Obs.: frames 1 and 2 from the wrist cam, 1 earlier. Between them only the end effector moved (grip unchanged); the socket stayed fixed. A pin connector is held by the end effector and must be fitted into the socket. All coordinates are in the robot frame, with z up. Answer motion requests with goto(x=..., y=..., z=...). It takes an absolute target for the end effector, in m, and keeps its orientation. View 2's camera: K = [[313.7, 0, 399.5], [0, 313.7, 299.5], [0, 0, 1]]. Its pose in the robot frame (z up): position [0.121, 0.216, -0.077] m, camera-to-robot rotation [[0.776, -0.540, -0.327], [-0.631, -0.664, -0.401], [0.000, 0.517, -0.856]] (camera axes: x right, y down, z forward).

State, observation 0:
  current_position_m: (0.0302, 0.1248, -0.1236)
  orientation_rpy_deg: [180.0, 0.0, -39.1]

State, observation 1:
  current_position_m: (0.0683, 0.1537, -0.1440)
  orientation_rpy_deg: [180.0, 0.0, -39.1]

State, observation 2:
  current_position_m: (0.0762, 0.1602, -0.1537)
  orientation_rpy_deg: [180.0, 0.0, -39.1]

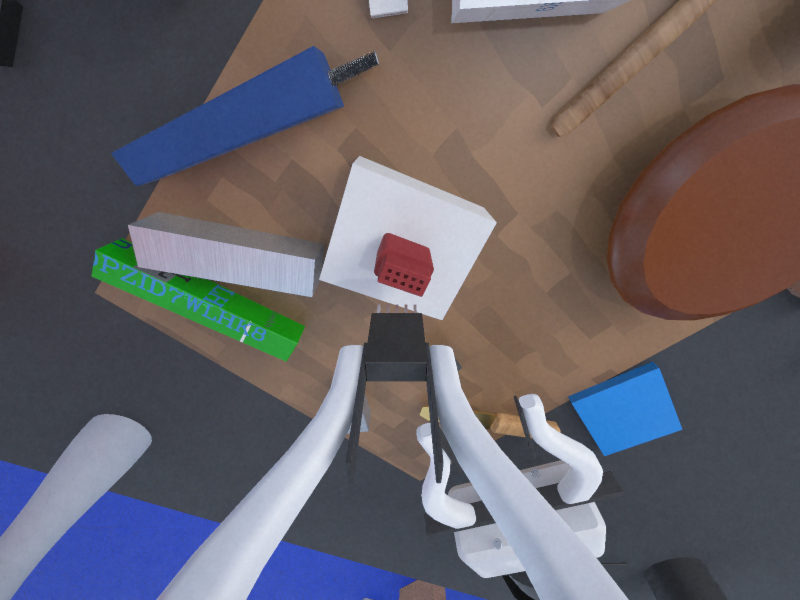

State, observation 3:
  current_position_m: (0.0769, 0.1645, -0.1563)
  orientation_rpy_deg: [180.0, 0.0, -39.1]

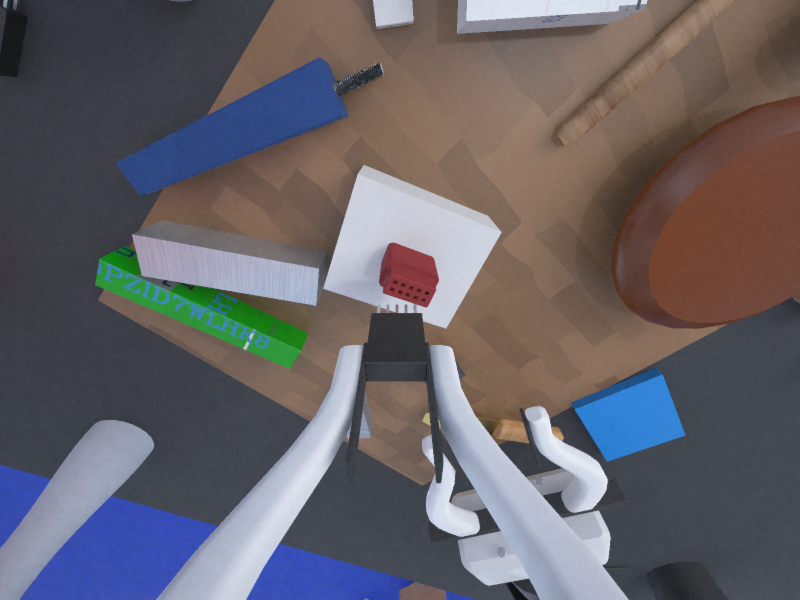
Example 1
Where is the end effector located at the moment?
(0.0769, 0.1645, -0.1563)
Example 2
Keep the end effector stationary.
goto(x=0.0769, y=0.1645, z=-0.1563)
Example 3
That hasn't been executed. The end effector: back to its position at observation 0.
goto(x=0.0302, y=0.1248, z=-0.1236)
